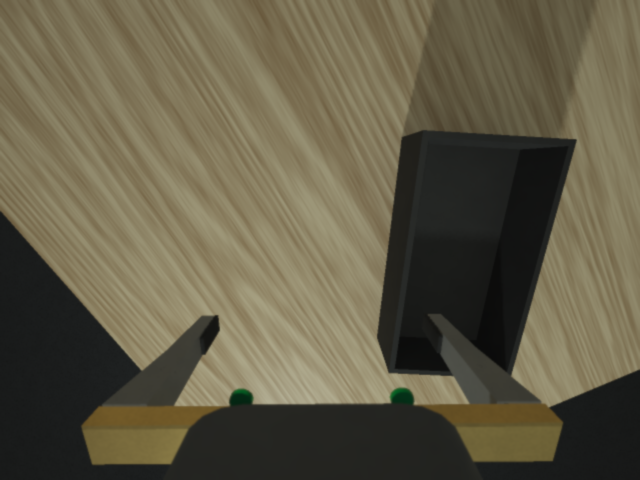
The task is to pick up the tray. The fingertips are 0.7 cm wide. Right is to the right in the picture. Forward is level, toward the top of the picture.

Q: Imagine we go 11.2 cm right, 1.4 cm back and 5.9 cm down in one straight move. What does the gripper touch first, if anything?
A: Nothing
